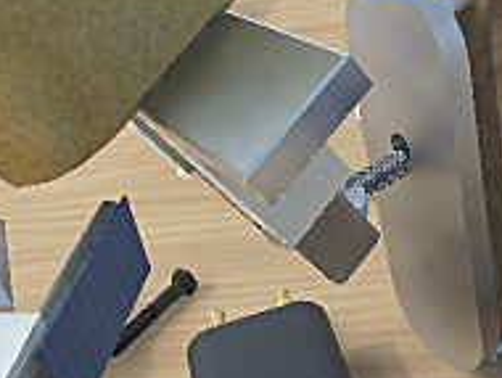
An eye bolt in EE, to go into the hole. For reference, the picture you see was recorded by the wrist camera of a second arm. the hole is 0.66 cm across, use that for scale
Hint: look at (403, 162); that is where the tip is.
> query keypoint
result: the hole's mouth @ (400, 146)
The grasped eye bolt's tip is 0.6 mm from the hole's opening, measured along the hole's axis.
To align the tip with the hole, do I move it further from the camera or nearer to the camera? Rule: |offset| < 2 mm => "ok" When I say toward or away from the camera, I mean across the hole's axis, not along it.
ok

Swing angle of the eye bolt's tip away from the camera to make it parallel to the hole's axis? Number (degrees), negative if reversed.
0

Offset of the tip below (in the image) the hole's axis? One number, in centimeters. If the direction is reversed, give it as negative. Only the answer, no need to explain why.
+0.34

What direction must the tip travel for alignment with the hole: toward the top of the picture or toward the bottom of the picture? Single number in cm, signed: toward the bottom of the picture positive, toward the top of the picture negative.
-0.34
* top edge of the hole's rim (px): (393, 133)
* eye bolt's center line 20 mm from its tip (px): (329, 202)
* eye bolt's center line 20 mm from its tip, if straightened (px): (329, 202)
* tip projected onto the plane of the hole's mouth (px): (405, 161)
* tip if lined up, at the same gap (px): (398, 147)
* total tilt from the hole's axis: 0°
